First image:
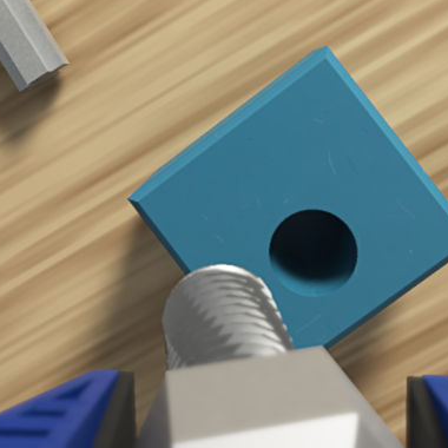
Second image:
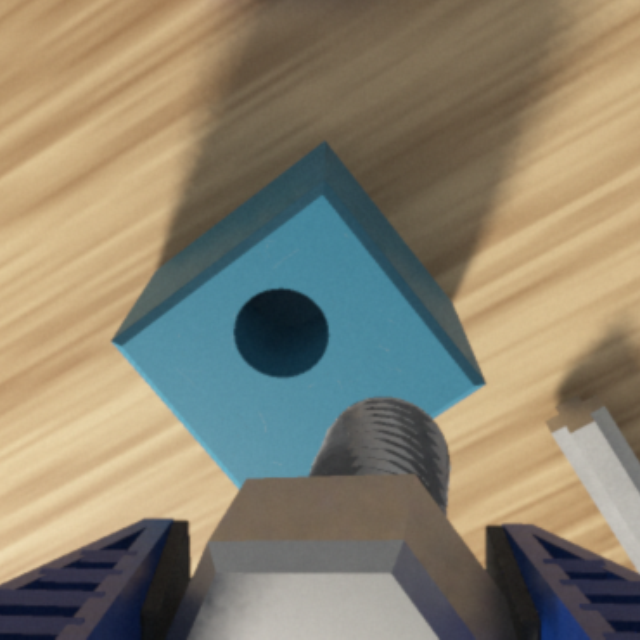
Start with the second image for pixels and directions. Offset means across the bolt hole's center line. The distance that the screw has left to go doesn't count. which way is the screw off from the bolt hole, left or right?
right
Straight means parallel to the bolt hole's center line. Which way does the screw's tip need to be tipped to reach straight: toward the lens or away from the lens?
Toward the lens, by 7°.
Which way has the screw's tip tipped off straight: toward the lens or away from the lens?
Away from the lens, by 7°.
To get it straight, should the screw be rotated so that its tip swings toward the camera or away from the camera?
Toward the camera
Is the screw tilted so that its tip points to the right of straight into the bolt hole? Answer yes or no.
yes
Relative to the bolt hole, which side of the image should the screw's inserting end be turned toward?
Left
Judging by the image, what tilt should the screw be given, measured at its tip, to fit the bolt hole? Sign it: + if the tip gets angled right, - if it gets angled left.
-9°
